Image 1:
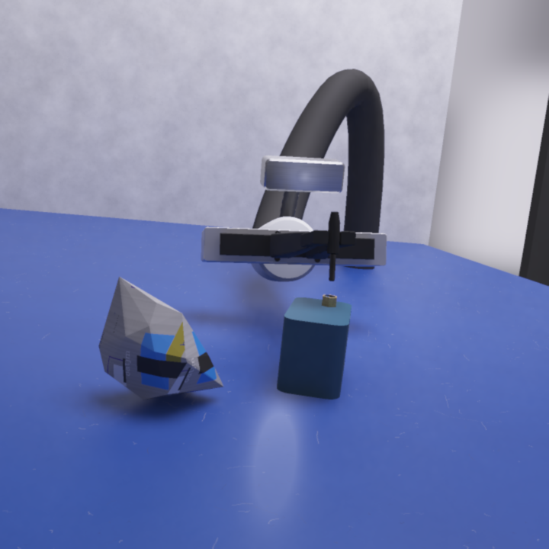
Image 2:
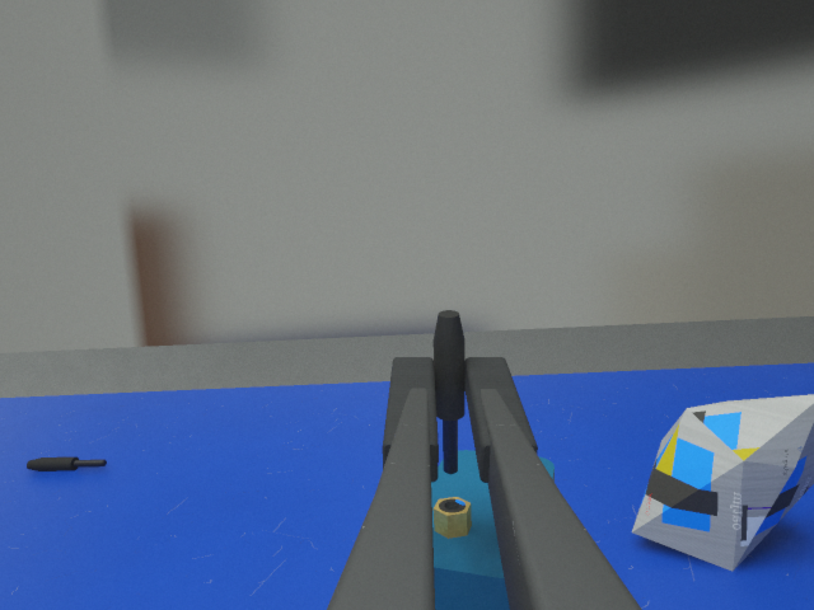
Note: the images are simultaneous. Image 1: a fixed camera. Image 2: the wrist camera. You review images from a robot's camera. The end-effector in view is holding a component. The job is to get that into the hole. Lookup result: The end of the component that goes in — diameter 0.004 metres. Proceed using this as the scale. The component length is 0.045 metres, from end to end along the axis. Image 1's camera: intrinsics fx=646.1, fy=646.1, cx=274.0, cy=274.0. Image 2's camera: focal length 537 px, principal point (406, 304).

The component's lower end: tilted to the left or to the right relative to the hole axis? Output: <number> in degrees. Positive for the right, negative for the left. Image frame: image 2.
-1.4

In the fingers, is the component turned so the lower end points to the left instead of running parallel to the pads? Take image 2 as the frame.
No

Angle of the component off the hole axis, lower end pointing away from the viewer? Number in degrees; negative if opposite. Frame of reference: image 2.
12.1

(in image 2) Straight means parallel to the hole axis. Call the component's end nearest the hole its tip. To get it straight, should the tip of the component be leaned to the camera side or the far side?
Lean it 12.1° to the camera side.

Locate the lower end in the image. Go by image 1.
(331, 281)

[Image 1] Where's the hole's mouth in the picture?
(329, 296)

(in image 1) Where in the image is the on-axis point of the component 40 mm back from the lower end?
(334, 220)

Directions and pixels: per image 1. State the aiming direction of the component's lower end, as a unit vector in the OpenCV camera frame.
[-0.05, 1.00, -0.04]

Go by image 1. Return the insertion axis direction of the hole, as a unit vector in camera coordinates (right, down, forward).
[-0.10, 0.98, 0.16]

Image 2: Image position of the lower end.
(450, 471)

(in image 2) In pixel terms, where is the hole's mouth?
(452, 505)

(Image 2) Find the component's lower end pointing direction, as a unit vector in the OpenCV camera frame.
[0.04, 0.94, 0.34]

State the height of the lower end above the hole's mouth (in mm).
10 mm

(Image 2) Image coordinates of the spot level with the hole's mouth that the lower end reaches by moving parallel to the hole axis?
(452, 505)

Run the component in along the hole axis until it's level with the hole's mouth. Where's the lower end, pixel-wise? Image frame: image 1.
(330, 296)

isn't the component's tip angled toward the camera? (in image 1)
yes

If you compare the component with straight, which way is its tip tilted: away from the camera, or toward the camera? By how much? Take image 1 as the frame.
Toward the camera, 11.5 degrees
